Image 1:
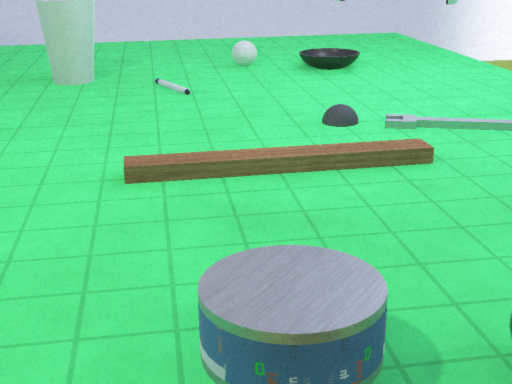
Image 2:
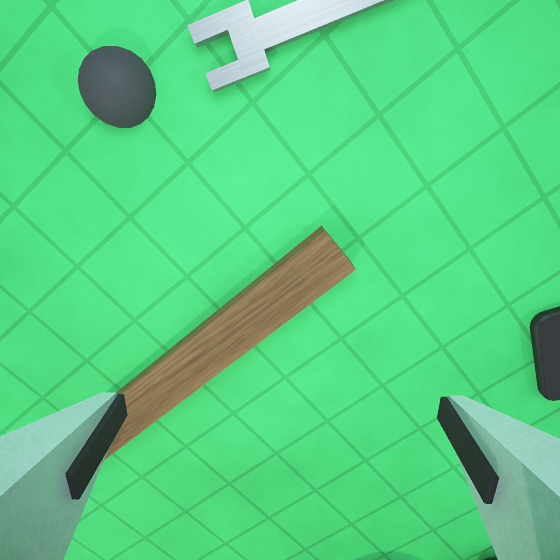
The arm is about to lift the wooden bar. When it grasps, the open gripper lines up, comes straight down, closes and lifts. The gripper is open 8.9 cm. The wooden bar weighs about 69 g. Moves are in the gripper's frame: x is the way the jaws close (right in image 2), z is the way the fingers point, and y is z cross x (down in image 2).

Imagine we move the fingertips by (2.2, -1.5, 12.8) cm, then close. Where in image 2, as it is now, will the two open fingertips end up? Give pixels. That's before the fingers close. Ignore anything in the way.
(245, 242) and (395, 243)

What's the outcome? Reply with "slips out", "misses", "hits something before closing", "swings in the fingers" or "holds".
slips out
